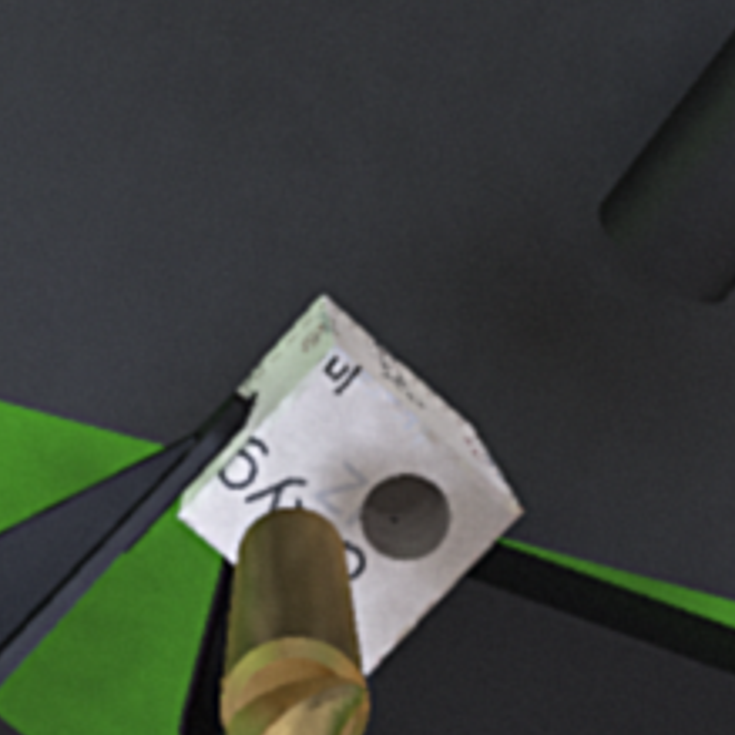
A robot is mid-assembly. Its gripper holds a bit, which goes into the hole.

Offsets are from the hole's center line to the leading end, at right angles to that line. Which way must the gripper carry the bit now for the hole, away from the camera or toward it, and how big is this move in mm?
Away from the camera, 8 mm.
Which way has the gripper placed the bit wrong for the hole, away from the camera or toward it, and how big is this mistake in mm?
Toward the camera, 8 mm.
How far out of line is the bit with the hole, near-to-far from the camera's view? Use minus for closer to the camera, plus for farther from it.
-8 mm
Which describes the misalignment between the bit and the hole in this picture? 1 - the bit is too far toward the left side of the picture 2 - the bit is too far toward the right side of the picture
1
